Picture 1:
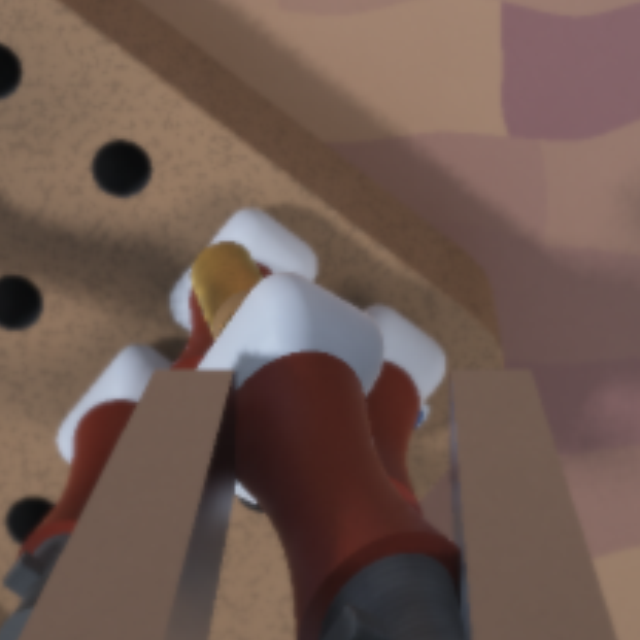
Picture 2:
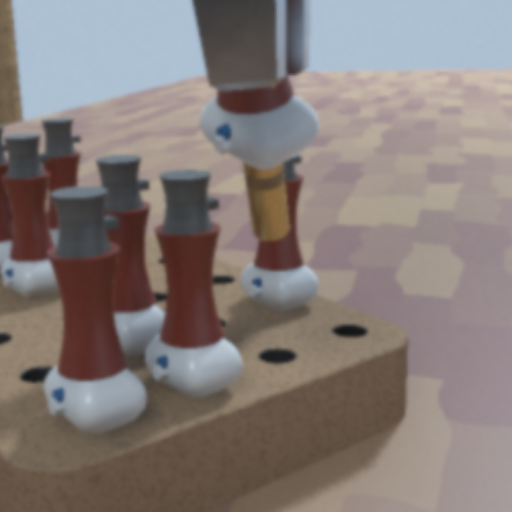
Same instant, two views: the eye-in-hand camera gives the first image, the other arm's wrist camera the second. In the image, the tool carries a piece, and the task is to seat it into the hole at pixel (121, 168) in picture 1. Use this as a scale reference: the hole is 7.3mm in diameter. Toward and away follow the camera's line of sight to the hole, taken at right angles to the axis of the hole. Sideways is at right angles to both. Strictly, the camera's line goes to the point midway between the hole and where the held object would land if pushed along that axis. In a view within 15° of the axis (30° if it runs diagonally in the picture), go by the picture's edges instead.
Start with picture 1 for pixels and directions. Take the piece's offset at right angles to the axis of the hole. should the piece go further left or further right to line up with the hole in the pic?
further left
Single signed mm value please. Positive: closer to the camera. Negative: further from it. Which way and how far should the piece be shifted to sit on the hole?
-10
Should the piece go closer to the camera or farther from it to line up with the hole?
Farther
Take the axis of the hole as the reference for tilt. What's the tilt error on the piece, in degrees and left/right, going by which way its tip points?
20° left
